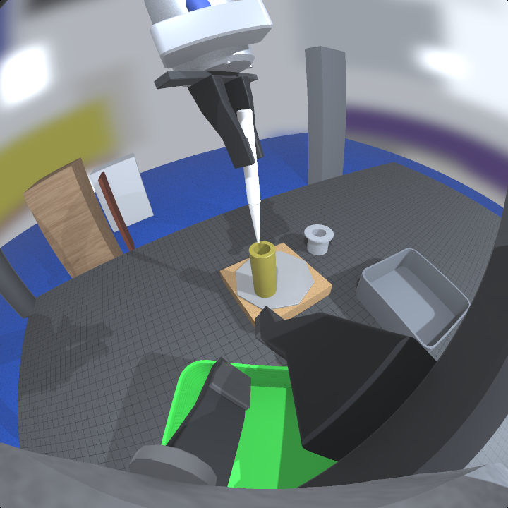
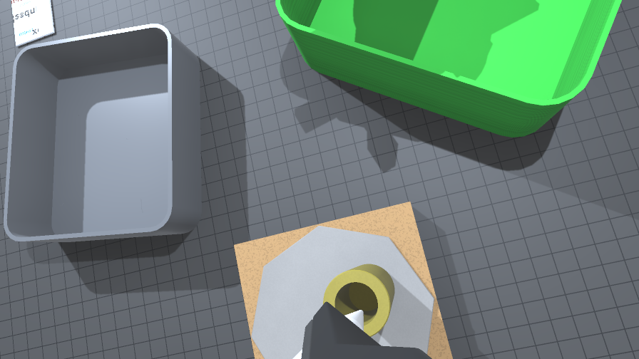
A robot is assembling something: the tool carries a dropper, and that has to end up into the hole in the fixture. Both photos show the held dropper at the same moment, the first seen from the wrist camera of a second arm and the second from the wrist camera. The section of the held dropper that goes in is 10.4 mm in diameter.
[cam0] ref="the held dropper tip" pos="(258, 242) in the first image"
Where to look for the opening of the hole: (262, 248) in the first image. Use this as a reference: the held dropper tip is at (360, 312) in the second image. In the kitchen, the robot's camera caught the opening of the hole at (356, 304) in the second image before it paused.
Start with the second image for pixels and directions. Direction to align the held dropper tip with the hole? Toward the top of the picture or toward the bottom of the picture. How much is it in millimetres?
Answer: 2 mm up
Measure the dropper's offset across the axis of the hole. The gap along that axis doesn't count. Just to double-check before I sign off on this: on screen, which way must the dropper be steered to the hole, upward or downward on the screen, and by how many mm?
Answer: Upward, 2 mm
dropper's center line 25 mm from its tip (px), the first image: (256, 220)
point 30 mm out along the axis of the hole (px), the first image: (259, 223)
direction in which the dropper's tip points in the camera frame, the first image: [0.09, 0.76, 0.65]
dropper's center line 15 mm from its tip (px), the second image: (356, 319)
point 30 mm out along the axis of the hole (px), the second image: (345, 316)
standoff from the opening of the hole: 8 mm
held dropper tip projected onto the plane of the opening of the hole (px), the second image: (362, 309)
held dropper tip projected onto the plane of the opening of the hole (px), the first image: (258, 248)
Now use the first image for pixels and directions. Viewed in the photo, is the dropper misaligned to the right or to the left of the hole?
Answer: Left
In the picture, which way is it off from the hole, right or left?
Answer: left
